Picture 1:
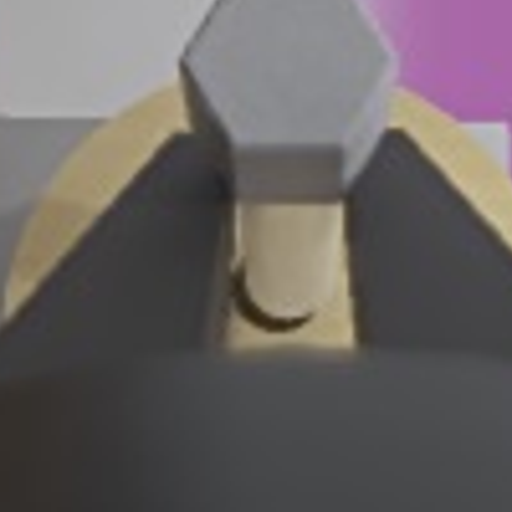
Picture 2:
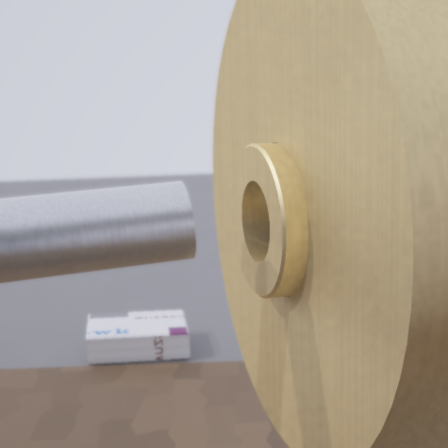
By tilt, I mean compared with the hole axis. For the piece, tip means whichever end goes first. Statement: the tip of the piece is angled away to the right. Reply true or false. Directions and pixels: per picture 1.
true
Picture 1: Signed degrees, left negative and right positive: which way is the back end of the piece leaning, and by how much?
-4°
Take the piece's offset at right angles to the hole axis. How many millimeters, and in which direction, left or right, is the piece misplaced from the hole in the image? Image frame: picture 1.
0.9 mm, right
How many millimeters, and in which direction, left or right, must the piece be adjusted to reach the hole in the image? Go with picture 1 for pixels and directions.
0.9 mm, left
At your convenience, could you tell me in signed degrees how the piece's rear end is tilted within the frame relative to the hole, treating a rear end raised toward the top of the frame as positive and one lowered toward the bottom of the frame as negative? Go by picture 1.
+5°
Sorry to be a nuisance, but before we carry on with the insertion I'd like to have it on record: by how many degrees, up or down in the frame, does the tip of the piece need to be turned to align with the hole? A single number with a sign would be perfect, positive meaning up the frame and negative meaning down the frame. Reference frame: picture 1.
+5°
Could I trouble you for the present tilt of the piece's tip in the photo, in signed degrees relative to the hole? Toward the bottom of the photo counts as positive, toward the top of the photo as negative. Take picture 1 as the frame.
+5°
